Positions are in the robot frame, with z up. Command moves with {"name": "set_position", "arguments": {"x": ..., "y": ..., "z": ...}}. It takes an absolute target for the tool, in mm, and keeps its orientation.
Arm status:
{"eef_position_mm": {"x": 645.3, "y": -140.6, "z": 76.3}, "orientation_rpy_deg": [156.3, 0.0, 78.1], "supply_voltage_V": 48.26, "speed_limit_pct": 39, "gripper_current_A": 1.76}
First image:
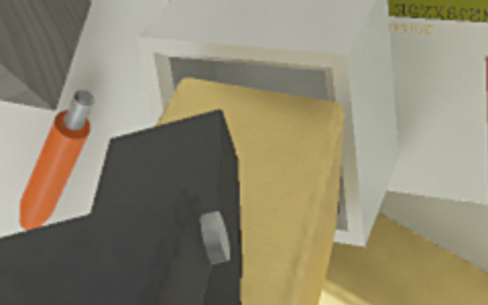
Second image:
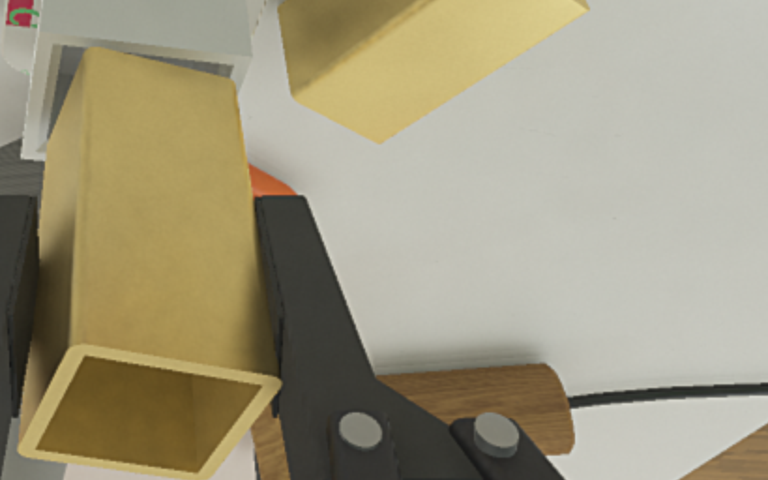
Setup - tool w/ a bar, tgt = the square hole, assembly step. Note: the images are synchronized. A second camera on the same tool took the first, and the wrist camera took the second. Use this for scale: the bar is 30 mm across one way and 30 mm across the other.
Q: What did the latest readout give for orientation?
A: [156.3, 0.0, 78.1]
